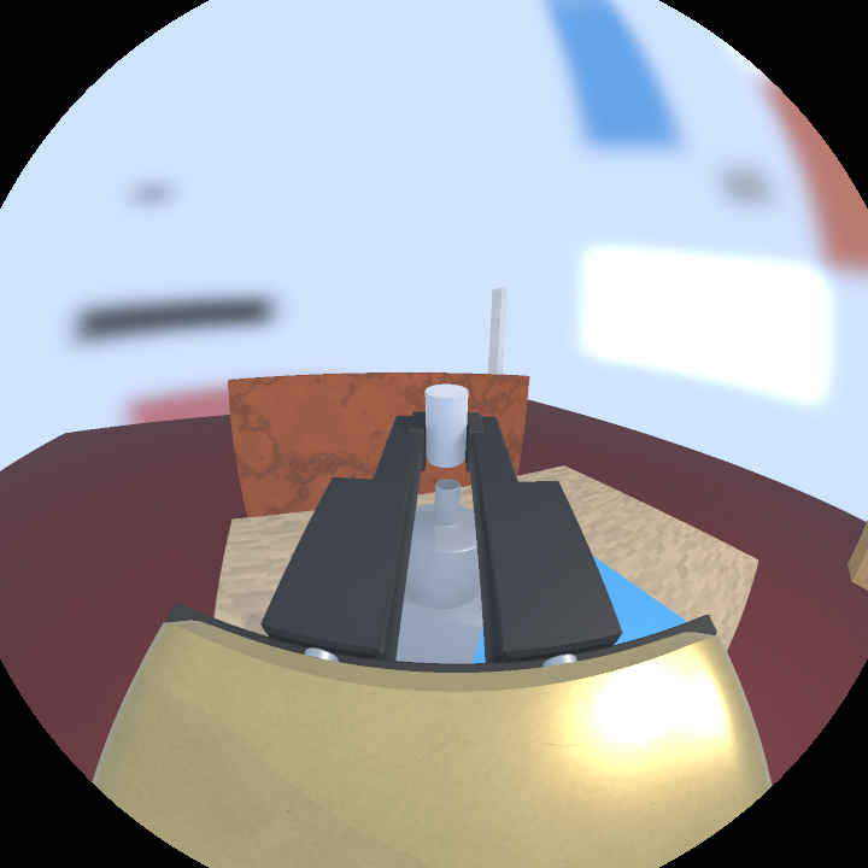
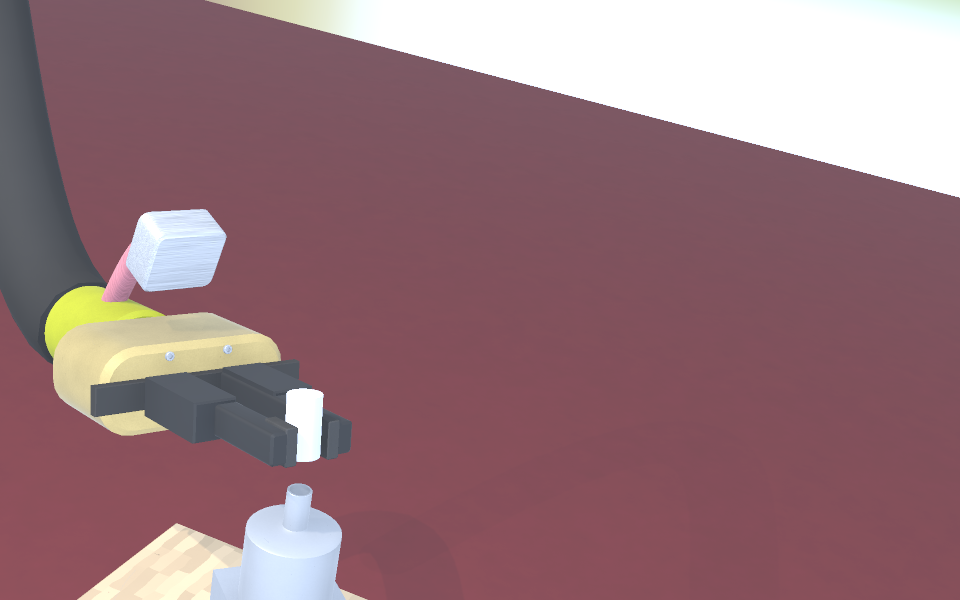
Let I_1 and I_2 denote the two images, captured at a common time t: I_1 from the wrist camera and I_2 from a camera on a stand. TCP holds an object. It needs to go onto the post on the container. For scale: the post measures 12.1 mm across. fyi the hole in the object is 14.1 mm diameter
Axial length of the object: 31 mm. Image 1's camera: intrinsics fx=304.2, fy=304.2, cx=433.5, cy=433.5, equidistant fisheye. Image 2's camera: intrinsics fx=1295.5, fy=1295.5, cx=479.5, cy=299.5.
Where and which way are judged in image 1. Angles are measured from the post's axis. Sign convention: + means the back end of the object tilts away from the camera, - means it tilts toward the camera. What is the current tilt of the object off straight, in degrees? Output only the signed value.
-11.6
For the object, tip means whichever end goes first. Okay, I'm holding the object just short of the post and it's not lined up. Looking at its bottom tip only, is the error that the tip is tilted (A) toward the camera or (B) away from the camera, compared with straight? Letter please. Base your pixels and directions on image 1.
B
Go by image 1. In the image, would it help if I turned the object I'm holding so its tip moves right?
No
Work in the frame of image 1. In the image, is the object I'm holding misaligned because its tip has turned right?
Yes
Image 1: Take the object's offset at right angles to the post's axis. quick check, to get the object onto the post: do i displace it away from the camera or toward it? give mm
away from the camera, 5.0 mm
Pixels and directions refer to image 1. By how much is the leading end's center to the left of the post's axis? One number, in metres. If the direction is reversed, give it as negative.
0.0020
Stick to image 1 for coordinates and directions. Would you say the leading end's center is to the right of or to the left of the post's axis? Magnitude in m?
Left, 0.0020 m
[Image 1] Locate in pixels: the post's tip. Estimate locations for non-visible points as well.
(448, 484)
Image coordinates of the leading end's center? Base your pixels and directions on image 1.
(445, 457)
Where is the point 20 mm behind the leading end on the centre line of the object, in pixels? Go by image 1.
(446, 415)
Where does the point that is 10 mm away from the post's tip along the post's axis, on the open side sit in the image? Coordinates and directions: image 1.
(449, 464)
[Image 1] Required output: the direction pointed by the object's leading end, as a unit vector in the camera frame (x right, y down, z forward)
[0.01, 0.89, 0.46]
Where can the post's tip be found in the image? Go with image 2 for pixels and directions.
(299, 489)
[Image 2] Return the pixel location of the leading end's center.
(302, 456)
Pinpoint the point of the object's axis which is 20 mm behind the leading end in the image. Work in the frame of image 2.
(304, 415)
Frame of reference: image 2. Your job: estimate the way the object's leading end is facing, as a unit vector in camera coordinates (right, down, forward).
[-0.08, 0.98, 0.21]
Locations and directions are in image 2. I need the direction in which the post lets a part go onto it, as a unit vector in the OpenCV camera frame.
[-0.17, 0.91, 0.38]
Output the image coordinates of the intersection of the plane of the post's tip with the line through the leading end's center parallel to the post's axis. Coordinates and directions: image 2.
(298, 483)
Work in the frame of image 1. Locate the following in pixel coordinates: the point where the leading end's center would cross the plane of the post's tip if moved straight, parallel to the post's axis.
(443, 488)
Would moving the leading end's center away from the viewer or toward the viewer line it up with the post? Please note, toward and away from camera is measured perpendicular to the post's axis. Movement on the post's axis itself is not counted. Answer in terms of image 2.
Toward
